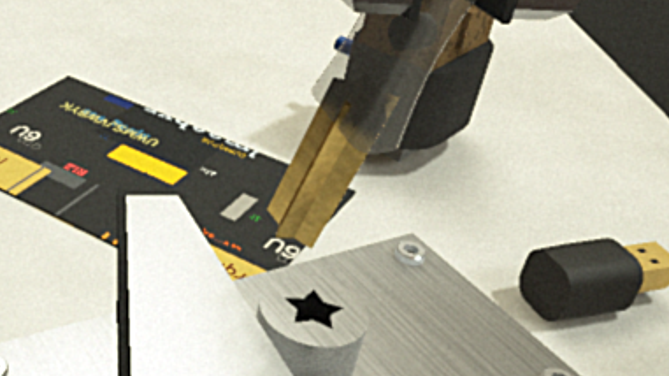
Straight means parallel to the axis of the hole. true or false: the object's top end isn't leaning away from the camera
true

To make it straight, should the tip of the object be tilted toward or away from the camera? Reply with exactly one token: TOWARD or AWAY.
TOWARD

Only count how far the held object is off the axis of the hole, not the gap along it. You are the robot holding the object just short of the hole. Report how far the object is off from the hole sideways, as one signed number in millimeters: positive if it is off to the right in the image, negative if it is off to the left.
-4 mm

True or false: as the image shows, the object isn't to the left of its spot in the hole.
False

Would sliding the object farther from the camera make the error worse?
No

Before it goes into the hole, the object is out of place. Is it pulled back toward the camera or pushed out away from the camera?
Pulled back

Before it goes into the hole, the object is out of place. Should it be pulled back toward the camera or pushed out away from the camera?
Pushed out

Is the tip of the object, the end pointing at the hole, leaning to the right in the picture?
No
